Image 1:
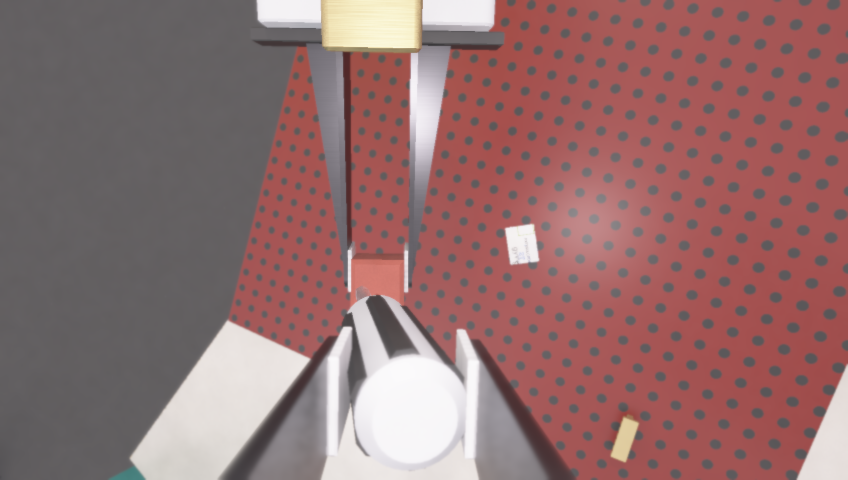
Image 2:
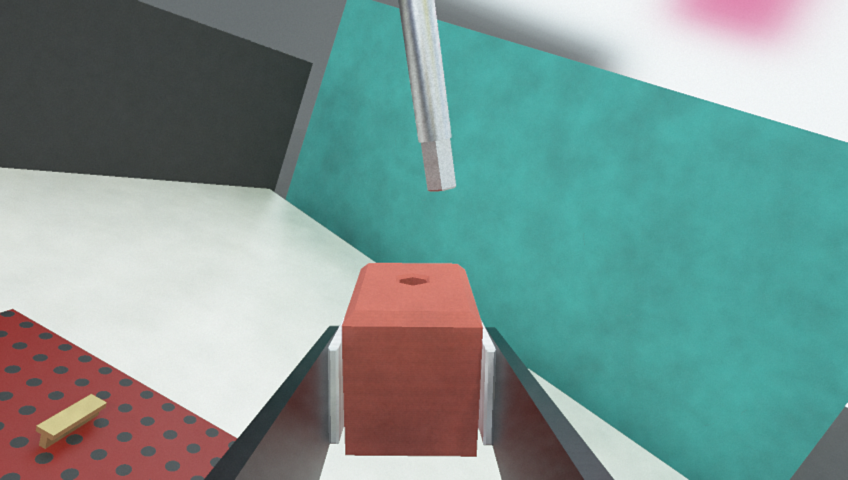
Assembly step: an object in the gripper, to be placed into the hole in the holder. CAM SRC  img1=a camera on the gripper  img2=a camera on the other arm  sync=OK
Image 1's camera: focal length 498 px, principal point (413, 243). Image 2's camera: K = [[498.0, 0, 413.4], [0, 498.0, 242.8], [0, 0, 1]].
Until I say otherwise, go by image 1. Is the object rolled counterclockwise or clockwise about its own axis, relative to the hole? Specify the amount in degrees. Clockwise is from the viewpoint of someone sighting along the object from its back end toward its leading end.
1 degree clockwise
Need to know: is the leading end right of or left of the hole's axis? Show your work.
Leading end at (361, 292), hole at (376, 302)
Gap along the axis ≈ 22.9 mm
Pushed straight in, it lands at (365, 283)
Its miss has a component of 10.9 px left
Scale that way ≈ 1.95 px/mm
Offset = 10.9 / 1.95 = 5.6 mm
Final answer: Left
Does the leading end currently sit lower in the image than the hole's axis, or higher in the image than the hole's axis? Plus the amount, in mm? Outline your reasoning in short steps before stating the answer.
Leading end at (361, 292), hole at (376, 302)
Gap along the axis ≈ 22.9 mm
Pushed straight in, it lands at (365, 283)
Its miss has a component of 18.3 px up in the image
Scale that way ≈ 1.92 px/mm
Offset = 18.3 / 1.92 = 9.5 mm
Final answer: 9.5 mm higher
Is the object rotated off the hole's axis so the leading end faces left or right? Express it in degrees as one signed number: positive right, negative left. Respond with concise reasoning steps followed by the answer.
Leading end at (361, 292)
50 mm back along its center line: (371, 314)
If it were straight, that would be at (349, 317)
The difference has a component of 21.6 px right
At about 2.72 px/mm, that's 21.6 / 2.72 = 7.9 mm
Its back end leans asin(7.9 / 50) = 9° that way, so its leading end points left
Final answer: -9
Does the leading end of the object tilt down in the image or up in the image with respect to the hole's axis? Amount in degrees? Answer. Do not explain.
1 degree down
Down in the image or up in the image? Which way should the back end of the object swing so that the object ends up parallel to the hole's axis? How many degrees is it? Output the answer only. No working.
1 degree down
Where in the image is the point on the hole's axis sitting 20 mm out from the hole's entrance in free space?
(374, 310)
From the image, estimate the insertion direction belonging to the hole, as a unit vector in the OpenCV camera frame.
[-0.01, -0.09, 1.00]
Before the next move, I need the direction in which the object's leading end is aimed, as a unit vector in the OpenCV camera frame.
[-0.17, -0.07, 0.98]
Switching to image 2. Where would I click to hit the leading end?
(441, 188)
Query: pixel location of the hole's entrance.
(412, 279)
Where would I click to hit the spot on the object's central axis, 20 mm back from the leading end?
(428, 87)
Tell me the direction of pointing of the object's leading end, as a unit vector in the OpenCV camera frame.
[0.15, 0.95, 0.28]
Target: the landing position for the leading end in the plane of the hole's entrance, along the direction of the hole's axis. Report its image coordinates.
(439, 293)
